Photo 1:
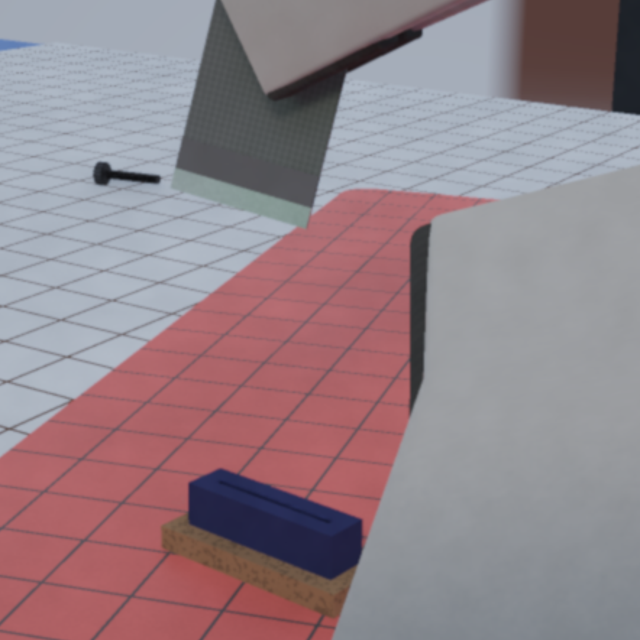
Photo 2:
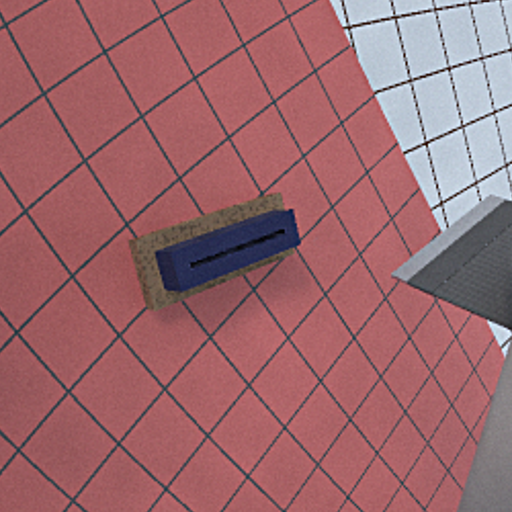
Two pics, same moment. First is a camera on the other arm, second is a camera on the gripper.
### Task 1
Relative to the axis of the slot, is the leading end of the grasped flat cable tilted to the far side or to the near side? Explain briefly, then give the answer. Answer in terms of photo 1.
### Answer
If it were straight, the grasped flat cable would be seen about 76° from end-on
It's seen about 83° from end-on
Its back end leans 83 - 76 = 7° to the far side, so its leading end points to the near side
=> Near side

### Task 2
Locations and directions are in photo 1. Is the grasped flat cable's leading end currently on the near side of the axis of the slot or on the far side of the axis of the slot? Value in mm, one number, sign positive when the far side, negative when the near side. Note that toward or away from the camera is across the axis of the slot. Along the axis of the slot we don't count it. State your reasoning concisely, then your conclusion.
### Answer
Photo 1: leading end at x=237, y=208, slot at x=273, y=500
Photo 2: leading end at x=443, y=233, slot at x=240, y=247
Let g be the gap along the axis, d the offset away from photo 1's camera, and s the offset to the right in photo 1
s ≈ -6.7 mm
In photo 1 it looks 54.3 mm out along the axis: 0.9 g + 0.43 d + 0.01 s = 54.3
In photo 2 it looks -3.4 mm across the axis (down is positive): 0.5 d + 0.86 s = -3.4
Solving: g = 58.2 mm, d = 4.7 mm
=> 4.7

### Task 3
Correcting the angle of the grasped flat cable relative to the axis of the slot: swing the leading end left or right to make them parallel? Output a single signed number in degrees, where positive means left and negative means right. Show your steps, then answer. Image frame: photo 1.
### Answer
Leading end at x=237, y=208
20 mm back along its center line: x=263, y=104
If it were straight, that would be at x=237, y=102
The difference has a component of 26.2 px right
At about 5.48 px/mm, that's 26.2 / 5.48 = 4.8 mm
Its back end leans asin(4.8 / 20) = 14° that way, so its leading end points left
=> -14

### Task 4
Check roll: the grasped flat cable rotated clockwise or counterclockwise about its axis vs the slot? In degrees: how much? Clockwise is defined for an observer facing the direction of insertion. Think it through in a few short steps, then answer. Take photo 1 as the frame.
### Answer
Across its leading end, its midline runs from x=173, y=188 to x=304, y=228
Matched to the slot, that would run from x=185, y=189 to x=293, y=228
So it's rolled about 17° counterclockwise
=> Counterclockwise, 17 degrees

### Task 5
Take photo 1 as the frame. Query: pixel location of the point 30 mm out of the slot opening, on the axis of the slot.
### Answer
x=273, y=357

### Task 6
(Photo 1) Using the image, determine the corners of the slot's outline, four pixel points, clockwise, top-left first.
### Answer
x=217, y=481, x=221, y=479, x=332, y=520, x=328, y=522

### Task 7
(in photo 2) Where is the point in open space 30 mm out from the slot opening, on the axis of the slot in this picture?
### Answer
x=317, y=249

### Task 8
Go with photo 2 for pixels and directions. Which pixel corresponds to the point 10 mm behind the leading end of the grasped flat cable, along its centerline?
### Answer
x=485, y=248

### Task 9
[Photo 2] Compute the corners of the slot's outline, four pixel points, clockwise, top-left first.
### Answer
x=190, y=264, x=284, y=228, x=285, y=233, x=191, y=269

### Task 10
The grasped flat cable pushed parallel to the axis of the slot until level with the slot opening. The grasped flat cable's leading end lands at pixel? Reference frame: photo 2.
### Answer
x=265, y=234

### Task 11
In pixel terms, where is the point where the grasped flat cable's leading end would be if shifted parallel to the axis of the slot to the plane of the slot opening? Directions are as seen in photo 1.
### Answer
x=239, y=490
